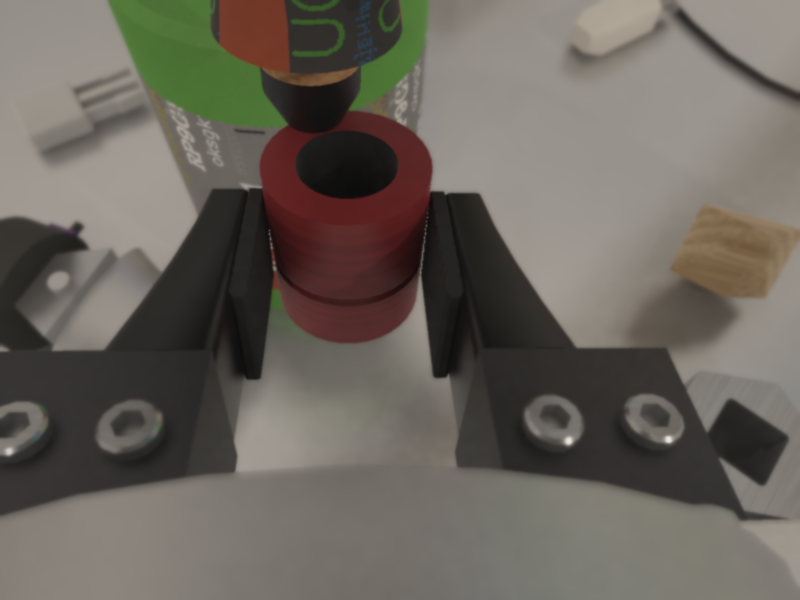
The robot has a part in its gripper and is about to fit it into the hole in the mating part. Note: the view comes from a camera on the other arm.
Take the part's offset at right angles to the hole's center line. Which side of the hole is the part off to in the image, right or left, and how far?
Left, 3.6 mm
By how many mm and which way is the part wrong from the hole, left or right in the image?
3.6 mm left
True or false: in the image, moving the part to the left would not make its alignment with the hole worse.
False
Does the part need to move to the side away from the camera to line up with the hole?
No
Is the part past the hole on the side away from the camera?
Yes
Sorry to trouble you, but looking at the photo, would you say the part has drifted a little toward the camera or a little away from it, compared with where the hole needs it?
away
